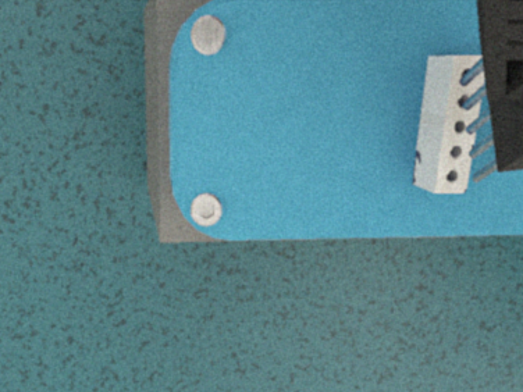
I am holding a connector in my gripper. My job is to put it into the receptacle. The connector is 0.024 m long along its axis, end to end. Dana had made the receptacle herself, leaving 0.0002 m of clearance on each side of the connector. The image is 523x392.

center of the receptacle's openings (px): [460, 127]
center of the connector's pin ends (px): [470, 129]
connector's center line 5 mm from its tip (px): [487, 115]
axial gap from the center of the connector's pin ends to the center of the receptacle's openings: 3.5 mm
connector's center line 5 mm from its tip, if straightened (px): [485, 132]
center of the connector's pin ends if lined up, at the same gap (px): [470, 128]
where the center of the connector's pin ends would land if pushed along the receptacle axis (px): [460, 127]

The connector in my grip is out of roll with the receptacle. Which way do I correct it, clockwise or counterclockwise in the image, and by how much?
Clockwise, by 5°.

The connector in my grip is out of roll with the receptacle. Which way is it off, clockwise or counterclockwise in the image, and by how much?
Counterclockwise, by 5°.
